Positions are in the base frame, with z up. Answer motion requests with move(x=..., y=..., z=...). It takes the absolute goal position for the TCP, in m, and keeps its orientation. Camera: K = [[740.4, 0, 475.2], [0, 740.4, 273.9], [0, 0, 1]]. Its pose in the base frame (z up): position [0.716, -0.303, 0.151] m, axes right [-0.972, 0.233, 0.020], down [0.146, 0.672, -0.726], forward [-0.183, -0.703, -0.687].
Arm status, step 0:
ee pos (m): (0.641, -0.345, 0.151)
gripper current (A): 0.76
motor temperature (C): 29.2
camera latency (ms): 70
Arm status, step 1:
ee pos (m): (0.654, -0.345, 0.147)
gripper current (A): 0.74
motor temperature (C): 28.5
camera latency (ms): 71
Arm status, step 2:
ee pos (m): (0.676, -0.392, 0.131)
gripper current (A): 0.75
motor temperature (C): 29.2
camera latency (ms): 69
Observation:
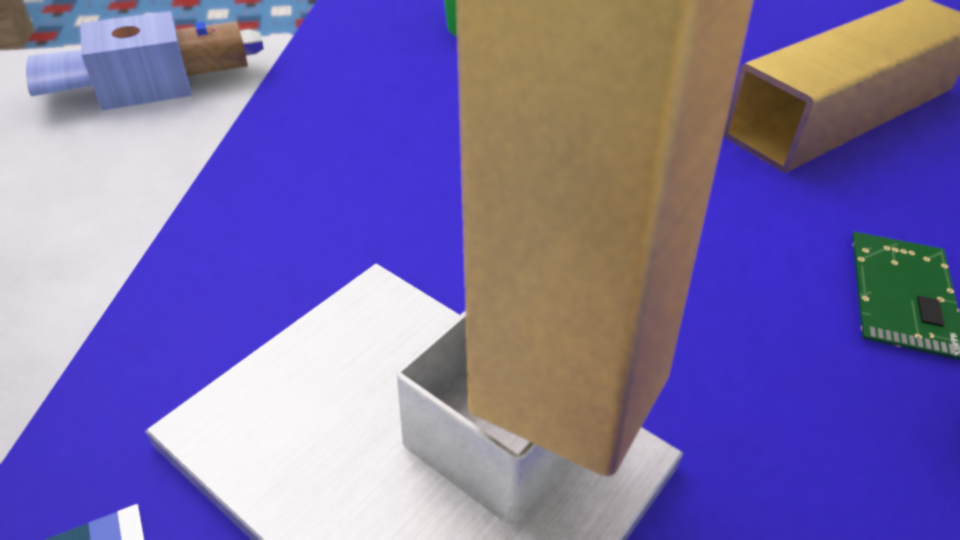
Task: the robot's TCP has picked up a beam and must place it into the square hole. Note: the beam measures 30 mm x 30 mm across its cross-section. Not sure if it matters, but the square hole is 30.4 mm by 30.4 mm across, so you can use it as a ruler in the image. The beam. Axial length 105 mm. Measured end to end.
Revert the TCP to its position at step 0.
move(x=0.641, y=-0.345, z=0.151)

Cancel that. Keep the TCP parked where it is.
move(x=0.676, y=-0.392, z=0.131)
